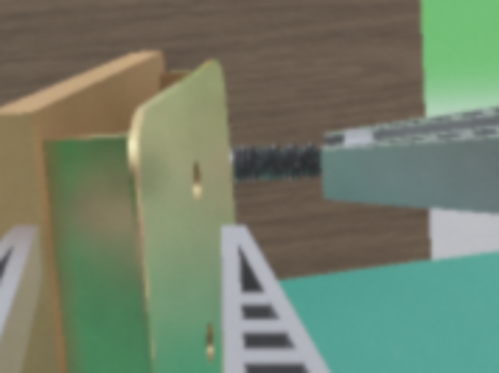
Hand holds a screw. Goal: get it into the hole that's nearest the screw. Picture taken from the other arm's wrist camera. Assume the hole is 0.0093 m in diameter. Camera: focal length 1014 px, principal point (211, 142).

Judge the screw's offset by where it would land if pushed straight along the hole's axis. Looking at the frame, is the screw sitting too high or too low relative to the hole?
Too high
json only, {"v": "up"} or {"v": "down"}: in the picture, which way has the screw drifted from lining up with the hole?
{"v": "up"}
